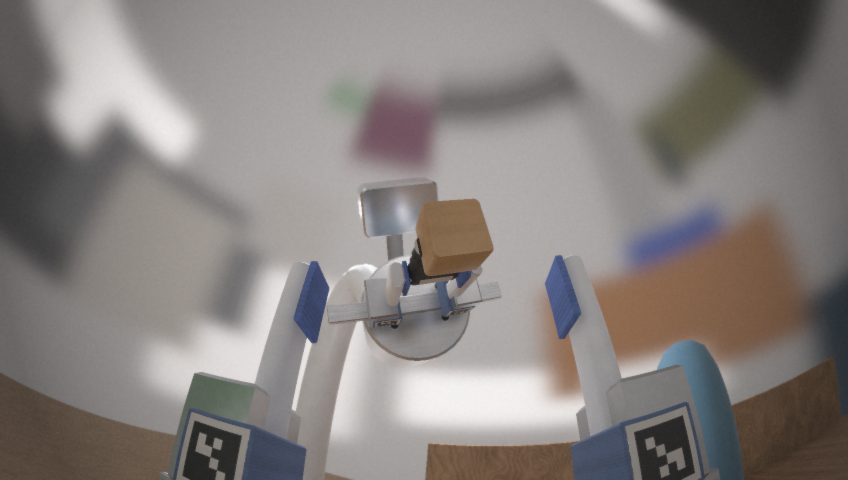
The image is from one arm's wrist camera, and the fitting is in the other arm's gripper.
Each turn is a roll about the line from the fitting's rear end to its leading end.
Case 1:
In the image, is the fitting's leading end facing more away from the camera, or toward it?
toward
